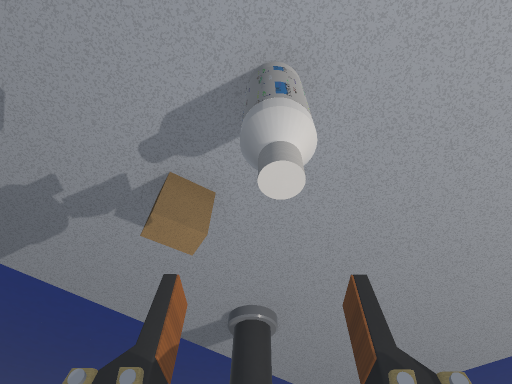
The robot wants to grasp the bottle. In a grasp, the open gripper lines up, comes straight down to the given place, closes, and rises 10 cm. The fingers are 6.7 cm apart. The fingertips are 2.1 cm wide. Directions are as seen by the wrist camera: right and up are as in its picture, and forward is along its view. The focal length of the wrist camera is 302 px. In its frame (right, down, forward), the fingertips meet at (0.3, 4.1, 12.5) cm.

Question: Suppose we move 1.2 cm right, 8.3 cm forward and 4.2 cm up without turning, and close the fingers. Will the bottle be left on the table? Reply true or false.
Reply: true

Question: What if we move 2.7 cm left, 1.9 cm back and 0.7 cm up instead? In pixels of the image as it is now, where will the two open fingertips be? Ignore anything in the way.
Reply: (93, 287) and (283, 287)

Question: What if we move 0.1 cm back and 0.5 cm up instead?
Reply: (183, 277) and (346, 278)
